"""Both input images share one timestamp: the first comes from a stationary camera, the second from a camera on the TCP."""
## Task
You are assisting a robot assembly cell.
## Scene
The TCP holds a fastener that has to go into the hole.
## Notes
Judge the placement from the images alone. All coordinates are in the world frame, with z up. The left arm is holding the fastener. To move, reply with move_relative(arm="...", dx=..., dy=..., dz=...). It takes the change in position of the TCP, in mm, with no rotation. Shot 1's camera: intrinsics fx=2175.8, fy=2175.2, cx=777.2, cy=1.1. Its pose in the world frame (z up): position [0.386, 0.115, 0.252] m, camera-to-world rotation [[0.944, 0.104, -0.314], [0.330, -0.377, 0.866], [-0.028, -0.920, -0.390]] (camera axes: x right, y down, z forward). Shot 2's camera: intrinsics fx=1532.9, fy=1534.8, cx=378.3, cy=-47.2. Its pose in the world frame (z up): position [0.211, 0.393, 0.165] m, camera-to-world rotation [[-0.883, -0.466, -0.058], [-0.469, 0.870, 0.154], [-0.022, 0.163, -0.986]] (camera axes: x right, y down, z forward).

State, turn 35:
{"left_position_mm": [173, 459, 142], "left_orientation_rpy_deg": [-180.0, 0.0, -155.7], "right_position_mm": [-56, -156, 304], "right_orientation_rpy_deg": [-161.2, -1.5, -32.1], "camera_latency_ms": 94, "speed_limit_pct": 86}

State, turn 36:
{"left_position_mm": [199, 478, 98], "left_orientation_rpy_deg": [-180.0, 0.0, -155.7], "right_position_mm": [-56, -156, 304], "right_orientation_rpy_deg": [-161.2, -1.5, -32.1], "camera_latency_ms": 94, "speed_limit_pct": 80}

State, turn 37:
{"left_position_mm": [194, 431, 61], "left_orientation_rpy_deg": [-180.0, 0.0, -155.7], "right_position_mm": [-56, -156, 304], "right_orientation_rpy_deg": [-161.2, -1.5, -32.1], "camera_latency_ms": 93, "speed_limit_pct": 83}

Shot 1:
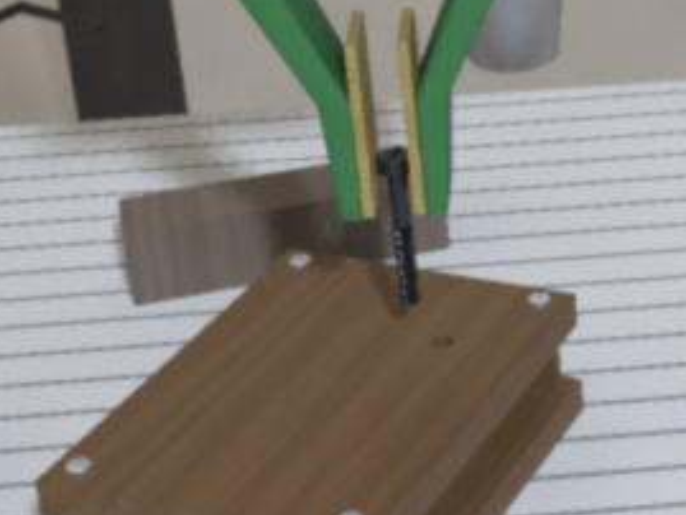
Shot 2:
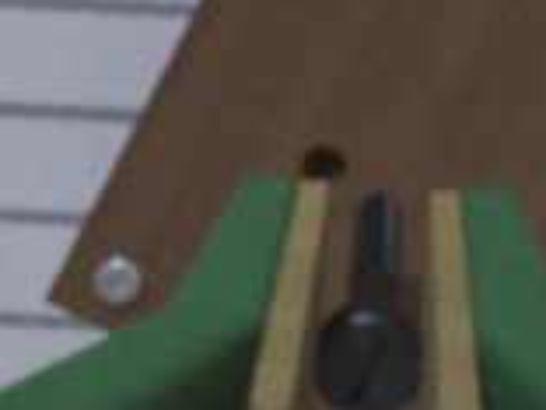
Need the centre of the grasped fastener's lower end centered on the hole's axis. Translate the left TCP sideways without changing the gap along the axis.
move_relative(arm="left", dx=5, dy=1, dz=0)
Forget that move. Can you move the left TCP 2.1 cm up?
move_relative(arm="left", dx=0, dy=0, dz=21)
